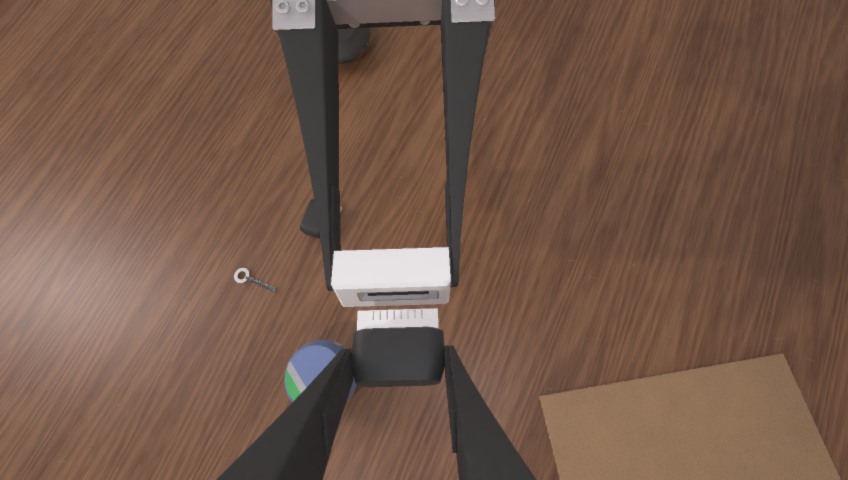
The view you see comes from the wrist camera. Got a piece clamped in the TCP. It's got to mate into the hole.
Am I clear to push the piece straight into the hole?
Yes. It's lined up and straight, so slide it straight in.

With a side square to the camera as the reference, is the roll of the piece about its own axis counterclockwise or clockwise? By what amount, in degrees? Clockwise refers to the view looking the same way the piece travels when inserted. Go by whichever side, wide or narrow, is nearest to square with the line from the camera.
4 deg counterclockwise

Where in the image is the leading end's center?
(398, 312)

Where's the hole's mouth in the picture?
(398, 295)

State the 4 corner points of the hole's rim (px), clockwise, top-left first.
(357, 293), (437, 290), (437, 298), (360, 300)

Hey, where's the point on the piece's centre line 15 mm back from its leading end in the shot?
(398, 350)

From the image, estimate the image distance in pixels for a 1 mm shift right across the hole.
2.5

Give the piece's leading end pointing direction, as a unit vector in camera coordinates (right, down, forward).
[-0.02, -0.87, 0.50]

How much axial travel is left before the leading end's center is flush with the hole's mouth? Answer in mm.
7.0 mm

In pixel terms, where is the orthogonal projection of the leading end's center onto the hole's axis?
(398, 312)

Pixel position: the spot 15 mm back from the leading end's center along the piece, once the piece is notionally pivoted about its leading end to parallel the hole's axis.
(398, 350)

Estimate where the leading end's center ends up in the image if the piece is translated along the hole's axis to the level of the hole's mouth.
(398, 295)

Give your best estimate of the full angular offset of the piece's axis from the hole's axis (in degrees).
0
